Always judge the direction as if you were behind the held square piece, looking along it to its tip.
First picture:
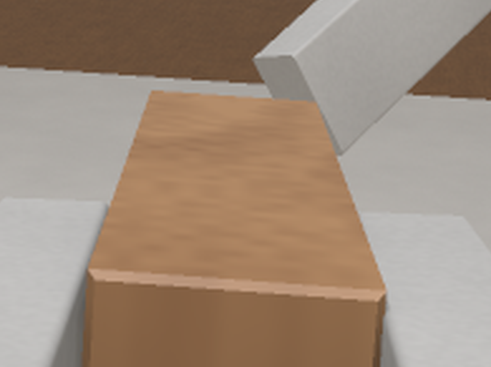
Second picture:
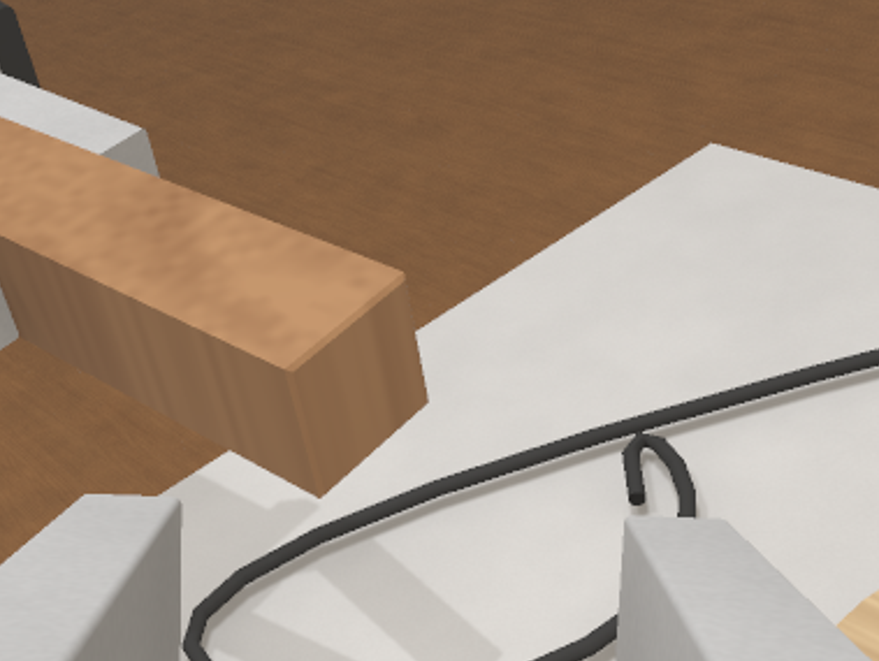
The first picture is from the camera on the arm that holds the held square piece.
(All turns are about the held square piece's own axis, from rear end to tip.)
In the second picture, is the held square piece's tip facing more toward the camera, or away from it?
Toward
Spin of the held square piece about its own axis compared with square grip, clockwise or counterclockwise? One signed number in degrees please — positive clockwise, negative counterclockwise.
2
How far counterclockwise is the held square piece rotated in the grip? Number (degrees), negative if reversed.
-2
